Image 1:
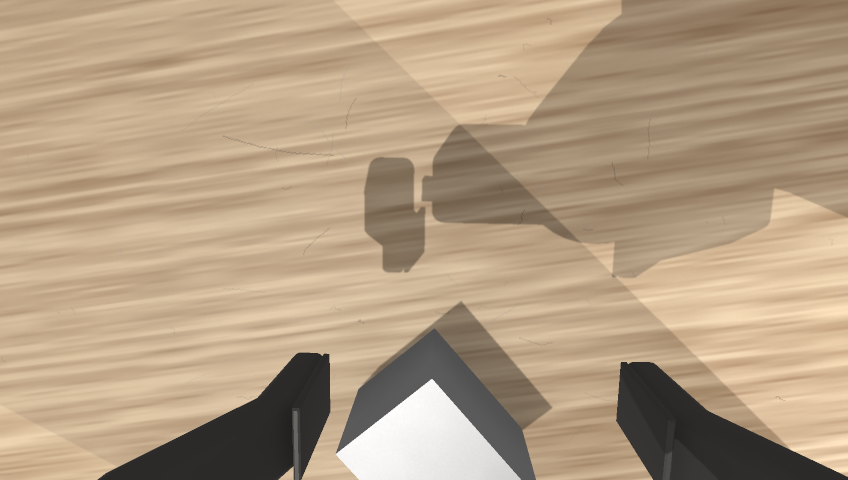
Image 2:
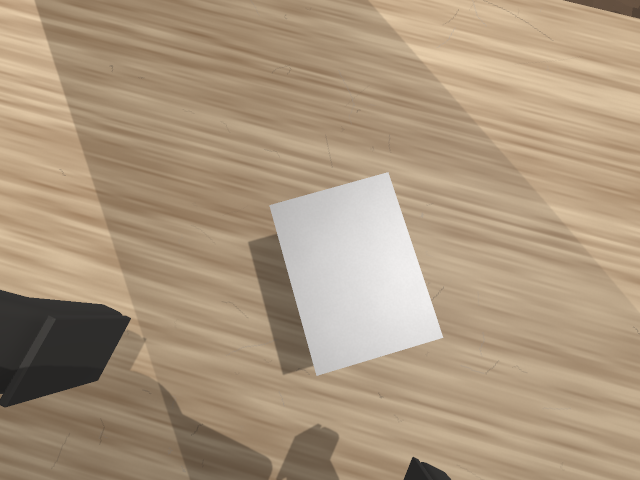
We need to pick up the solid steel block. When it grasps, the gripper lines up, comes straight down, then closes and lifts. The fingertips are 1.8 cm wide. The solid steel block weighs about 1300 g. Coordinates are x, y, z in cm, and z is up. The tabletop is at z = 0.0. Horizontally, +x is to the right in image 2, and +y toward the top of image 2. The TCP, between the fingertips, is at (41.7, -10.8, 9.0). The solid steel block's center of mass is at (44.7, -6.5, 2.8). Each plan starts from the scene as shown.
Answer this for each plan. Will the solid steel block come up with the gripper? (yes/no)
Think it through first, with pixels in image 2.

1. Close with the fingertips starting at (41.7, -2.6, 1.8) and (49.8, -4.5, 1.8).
Open fingertips: (281, 196) and (458, 236)
Their height above the table: 1.8 cm
Way in: clear.
The fingers overlap it by 3.8 cm from their tips.
They meet a corner or a slope.
That's too steep for friction to hold.
Answer: no

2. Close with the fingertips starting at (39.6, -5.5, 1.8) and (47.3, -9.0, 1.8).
Open fingertips: (235, 256) and (405, 336)
Their height above the table: 1.8 cm
Way in: a finger hits the solid steel block at (438, 324).
Answer: no

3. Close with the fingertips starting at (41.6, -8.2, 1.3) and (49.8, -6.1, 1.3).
Open fingertips: (279, 318) and (455, 272)
Their height above the table: 1.3 cm
Way in: clear.
The fingers overlap it by 4.3 cm from their tips.
Width at the pads: 4.6 cm
Once gripped, the pads press on it head-on.
Weight: about 1300 g
Center of mass: (348, 276), 0.9 cm horizontally from the middle of where it's gripped
The pads can hold that.
Answer: yes

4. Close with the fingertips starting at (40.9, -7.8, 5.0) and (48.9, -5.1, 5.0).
Open fingertips: (250, 307) and (461, 236)
Their height above the table: 5.0 cm
Way in: clear.
The fingers overlap it by 0.5 cm from their tips.
Width at the pads: 4.7 cm
Once gripped, the pads press on it head-on.
Weight: about 1300 g
Center of mass: (348, 276), 0.1 cm horizontally from the middle of where it's gripped
The pads can hold that.
Answer: yes

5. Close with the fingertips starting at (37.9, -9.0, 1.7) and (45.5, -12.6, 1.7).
Open fingertips: (193, 336) and (367, 421)
Their height above the table: 1.7 cm
Way in: clear.
Between the pads: nothing. They close 0.3 cm to the side of it.
Answer: no
